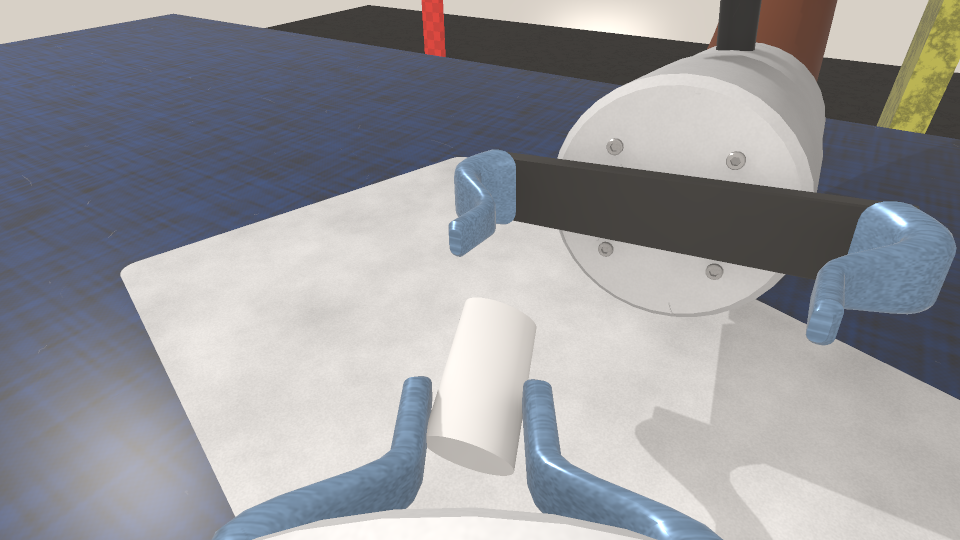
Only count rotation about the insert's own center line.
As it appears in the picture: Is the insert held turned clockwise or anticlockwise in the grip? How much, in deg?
19° clockwise
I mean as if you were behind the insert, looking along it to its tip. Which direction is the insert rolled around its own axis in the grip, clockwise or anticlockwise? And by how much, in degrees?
19° clockwise
